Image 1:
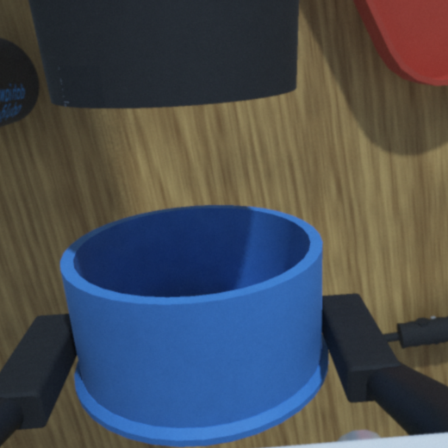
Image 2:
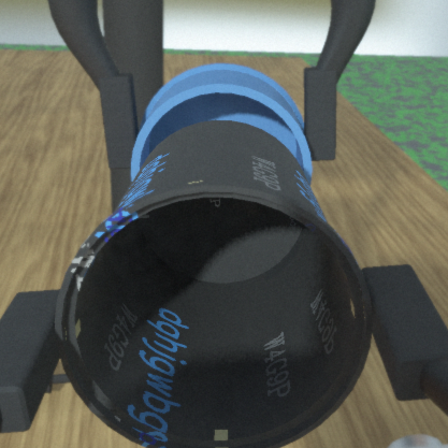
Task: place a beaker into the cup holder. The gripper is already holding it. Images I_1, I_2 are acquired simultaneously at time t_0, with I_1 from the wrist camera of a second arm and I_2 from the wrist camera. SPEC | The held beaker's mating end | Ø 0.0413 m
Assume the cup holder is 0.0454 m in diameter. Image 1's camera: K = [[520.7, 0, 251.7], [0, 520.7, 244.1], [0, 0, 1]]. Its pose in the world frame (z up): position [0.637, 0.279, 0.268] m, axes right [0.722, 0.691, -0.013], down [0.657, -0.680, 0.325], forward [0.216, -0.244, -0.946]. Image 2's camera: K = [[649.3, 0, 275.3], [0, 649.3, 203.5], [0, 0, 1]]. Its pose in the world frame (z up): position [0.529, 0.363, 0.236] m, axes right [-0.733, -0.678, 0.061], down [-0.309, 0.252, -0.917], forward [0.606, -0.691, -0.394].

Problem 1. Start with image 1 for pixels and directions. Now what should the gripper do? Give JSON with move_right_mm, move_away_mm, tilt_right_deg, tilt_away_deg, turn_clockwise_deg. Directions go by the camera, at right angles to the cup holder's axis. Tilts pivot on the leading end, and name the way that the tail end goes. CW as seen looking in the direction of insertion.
{"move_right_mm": 0.6, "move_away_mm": 1.3, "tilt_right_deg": 0, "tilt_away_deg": 0, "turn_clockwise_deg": 0}
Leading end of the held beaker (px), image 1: (176, 92)
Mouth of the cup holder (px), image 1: (193, 243)
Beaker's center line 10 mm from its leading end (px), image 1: (170, 29)
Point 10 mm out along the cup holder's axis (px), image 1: (189, 194)
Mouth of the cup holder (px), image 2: (222, 174)
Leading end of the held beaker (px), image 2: (222, 206)
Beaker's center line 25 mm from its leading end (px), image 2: (220, 250)
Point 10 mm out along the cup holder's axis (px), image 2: (221, 185)
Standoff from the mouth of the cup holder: 29 mm
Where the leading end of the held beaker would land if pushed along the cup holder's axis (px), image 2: (223, 169)
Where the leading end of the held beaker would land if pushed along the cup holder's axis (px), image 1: (190, 246)
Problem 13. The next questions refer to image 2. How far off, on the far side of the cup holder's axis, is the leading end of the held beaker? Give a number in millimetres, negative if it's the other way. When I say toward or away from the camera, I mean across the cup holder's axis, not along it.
-1
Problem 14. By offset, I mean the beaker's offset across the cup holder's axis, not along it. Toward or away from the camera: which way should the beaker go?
Away from the camera
